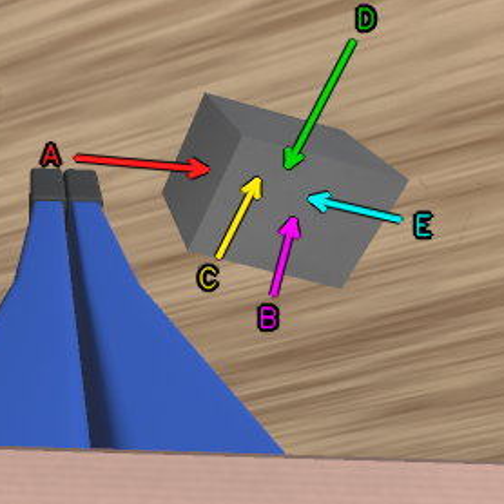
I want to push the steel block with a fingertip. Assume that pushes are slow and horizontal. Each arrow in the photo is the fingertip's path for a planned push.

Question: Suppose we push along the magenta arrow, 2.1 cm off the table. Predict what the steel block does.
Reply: It slides, and turns counterclockwise by about 20° (seen from above).
